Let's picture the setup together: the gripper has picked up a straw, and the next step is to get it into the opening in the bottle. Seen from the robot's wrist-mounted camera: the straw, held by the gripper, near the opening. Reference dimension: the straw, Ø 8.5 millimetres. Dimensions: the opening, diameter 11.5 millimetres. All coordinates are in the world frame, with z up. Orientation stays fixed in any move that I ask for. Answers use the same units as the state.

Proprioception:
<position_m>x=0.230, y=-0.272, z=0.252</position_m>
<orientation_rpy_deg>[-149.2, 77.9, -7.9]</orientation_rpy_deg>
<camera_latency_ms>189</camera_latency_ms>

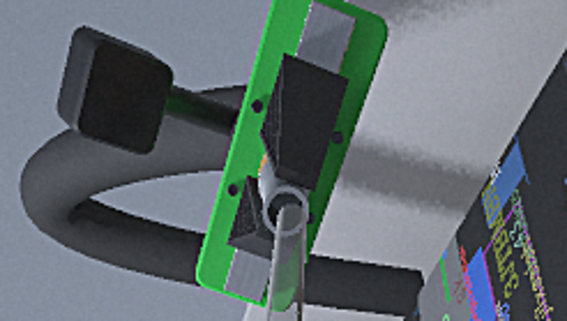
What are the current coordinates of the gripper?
x=0.230, y=-0.272, z=0.252
